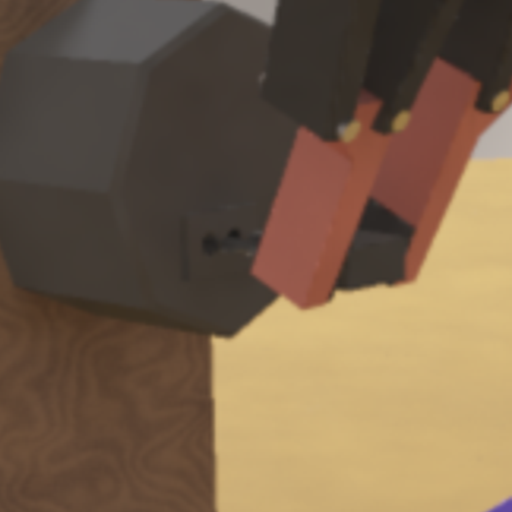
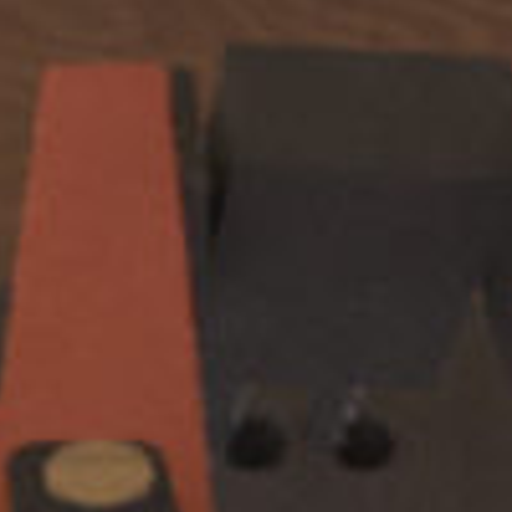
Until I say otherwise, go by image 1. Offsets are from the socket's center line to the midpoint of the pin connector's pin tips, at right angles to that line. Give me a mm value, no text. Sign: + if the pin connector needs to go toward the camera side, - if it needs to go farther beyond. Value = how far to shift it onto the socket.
3.1
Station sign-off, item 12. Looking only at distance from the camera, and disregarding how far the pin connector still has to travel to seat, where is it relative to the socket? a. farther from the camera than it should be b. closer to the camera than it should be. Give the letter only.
a
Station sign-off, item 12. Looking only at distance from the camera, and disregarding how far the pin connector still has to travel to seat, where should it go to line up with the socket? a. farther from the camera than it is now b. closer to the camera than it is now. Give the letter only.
b
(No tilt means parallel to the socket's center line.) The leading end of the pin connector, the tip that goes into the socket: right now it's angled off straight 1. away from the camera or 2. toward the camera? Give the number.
1
